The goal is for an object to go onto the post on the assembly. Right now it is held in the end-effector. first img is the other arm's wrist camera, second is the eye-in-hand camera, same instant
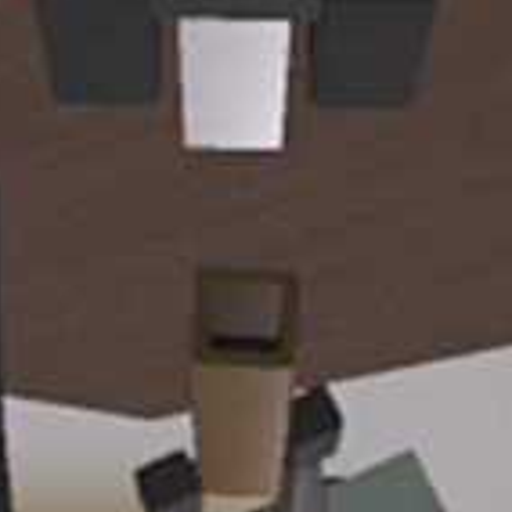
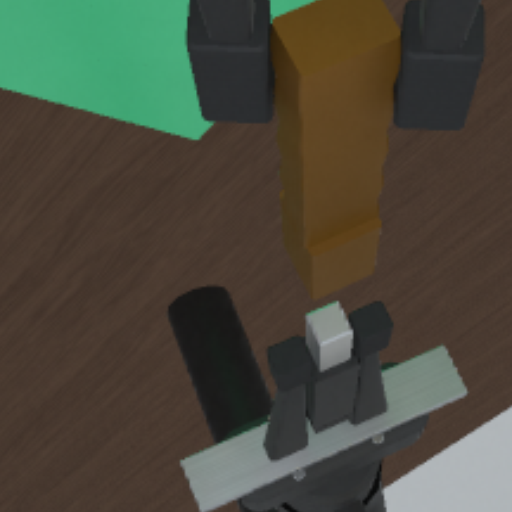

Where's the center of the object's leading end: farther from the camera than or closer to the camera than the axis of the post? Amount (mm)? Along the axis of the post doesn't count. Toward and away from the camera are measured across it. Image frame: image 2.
3 mm closer
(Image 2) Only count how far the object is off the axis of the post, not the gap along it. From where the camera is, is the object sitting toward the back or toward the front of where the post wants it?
front
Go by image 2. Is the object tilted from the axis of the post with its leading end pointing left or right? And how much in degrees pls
0 deg
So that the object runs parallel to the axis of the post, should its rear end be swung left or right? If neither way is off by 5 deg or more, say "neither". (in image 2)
neither
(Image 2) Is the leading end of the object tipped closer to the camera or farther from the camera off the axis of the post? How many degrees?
0 deg
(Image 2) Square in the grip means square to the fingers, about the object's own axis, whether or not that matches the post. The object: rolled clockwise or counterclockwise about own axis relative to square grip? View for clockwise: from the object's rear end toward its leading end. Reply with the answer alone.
counterclockwise
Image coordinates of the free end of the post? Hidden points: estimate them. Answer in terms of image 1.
(233, 109)
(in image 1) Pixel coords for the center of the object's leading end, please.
(244, 316)
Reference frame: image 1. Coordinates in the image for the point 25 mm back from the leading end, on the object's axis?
(242, 375)
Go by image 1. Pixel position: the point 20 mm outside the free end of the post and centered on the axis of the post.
(232, 192)
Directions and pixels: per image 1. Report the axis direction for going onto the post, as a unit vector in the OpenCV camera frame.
[0.02, -0.33, -0.94]
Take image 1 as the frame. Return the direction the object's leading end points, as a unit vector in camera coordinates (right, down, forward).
[0.02, -0.33, -0.94]
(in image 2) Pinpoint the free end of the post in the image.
(329, 322)
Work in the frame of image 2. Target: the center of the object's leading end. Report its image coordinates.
(328, 257)
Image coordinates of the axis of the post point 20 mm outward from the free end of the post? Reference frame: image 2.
(330, 297)
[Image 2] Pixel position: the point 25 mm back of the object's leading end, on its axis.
(330, 208)
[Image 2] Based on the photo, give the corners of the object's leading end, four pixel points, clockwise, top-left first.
(281, 242), (344, 214), (375, 272), (312, 302)
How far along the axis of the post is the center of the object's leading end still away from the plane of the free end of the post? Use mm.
54 mm
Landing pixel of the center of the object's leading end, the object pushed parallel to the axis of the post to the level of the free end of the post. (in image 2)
(326, 333)
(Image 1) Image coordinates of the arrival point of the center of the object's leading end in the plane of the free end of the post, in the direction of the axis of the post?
(251, 129)
